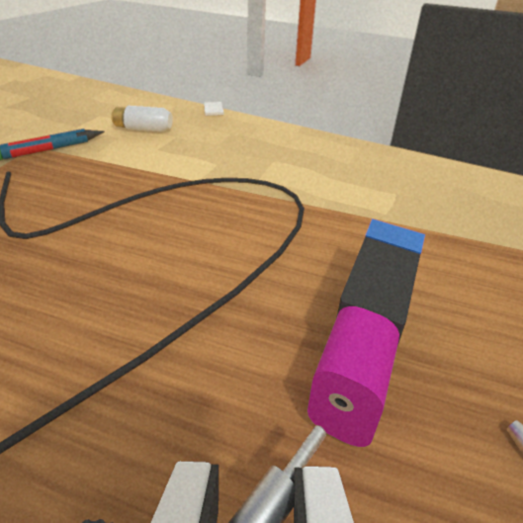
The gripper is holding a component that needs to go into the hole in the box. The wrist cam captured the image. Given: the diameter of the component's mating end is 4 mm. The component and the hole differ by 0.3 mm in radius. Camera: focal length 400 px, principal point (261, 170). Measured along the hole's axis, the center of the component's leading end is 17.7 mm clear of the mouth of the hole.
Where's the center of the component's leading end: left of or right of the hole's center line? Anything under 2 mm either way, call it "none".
left

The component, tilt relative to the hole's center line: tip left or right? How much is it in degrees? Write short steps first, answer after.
Tip at (321, 429)
20 mm back along its center line: (279, 488)
If it were straight, that would be at (297, 502)
The difference has a component of 21.4 px left
At about 4.02 px/mm, that's 21.4 / 4.02 = 5.3 mm
Its back end leans asin(5.3 / 20) = 15° that way, so its tip points right
Final answer: right, 15°

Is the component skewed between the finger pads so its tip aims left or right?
right

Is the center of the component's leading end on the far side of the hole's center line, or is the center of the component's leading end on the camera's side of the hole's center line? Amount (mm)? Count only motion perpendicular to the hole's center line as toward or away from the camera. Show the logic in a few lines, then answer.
Tip at (321, 429), hole at (341, 402)
Gap along the axis ≈ 17.7 mm
Pushed straight in, it lands at (338, 379)
Its miss has a component of 20.1 px towards the camera
Scale that way ≈ 1.63 px/mm
Offset = 20.1 / 1.63 = 12.3 mm
Final answer: camera's side, 12.3 mm

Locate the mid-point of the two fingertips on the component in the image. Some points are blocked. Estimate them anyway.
(256, 489)

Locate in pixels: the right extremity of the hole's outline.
(347, 405)

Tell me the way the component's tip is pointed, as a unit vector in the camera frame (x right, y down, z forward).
[0.66, -0.39, 0.64]

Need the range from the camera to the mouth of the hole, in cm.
16.5 cm
